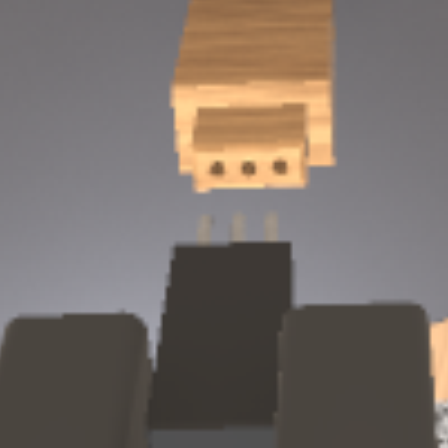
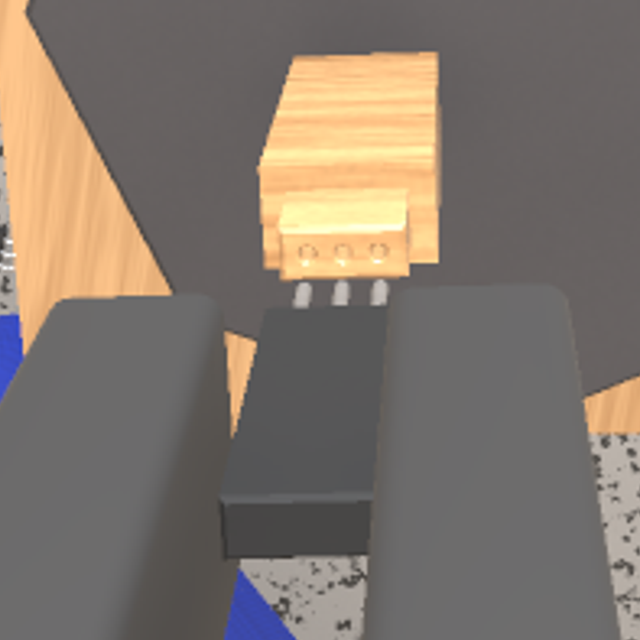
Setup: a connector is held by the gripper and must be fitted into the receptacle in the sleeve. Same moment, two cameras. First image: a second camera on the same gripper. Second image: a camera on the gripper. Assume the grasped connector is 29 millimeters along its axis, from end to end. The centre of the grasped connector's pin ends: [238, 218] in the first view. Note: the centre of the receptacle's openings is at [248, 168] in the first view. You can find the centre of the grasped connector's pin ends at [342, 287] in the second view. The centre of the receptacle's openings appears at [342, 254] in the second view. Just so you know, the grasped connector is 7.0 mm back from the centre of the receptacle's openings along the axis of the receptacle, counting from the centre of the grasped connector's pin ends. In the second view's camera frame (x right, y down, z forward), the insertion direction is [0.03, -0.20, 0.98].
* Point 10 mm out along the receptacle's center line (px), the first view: [242, 231]
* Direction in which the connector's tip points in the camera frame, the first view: [-0.02, -0.58, 0.81]
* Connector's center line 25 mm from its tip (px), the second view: [311, 490]
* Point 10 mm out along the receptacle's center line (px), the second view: [332, 316]
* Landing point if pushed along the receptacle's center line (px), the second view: [348, 246]
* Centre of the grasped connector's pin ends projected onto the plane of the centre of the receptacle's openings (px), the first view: [243, 174]

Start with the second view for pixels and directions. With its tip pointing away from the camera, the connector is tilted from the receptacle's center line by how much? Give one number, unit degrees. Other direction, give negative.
0

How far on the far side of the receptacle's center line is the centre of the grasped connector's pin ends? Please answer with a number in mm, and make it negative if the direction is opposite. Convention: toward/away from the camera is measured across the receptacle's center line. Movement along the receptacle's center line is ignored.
-1

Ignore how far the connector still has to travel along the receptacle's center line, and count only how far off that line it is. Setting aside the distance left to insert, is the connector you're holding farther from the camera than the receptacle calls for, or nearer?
Nearer
